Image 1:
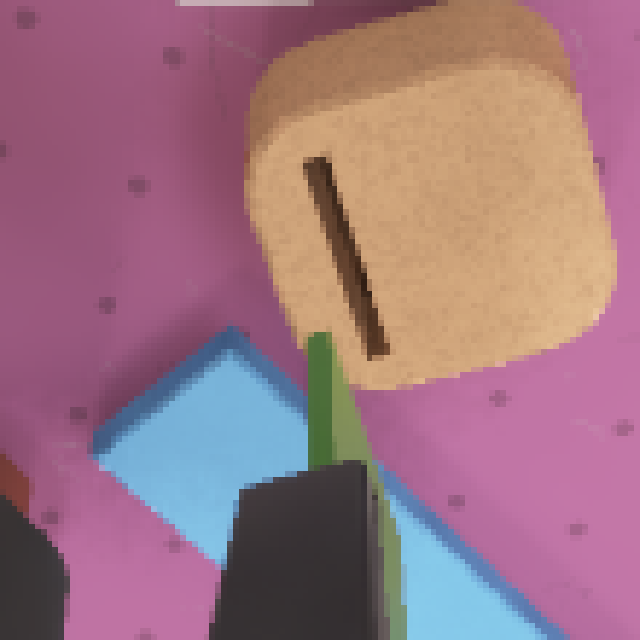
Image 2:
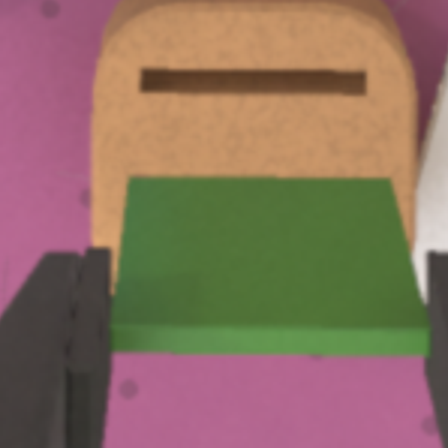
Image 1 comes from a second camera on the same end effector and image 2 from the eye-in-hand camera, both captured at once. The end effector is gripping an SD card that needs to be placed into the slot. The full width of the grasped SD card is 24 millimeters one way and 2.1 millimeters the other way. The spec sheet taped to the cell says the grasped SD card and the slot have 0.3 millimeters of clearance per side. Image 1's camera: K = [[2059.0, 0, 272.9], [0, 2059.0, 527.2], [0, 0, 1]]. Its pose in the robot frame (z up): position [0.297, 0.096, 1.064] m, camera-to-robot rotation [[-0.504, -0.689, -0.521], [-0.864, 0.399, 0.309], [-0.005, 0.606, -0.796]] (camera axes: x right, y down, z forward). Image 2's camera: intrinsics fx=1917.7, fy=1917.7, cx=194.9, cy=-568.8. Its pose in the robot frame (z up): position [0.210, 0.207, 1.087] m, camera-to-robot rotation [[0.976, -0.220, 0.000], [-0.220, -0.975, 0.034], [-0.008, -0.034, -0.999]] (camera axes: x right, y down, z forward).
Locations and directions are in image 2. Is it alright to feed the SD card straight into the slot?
Yes. It's lined up and straight, so guide it straight in.
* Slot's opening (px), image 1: (347, 260)
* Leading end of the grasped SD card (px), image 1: (355, 438)
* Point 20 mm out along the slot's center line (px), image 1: (352, 365)
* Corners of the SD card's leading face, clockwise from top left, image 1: (306, 333), (329, 327), (400, 535), (379, 540)
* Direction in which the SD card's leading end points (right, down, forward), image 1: [0.01, -0.61, 0.80]
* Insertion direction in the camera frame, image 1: [0.01, -0.61, 0.80]
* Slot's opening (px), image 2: (253, 81)
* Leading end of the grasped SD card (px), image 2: (259, 187)
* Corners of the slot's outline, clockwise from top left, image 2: (139, 68), (367, 70), (367, 95), (138, 93)
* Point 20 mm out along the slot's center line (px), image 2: (257, 144)
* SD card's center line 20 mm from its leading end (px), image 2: (265, 276)
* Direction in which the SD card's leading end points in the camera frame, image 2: [0.01, 0.03, 1.00]
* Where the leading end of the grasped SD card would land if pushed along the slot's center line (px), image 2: (251, 80)
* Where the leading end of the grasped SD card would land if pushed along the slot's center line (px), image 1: (347, 262)
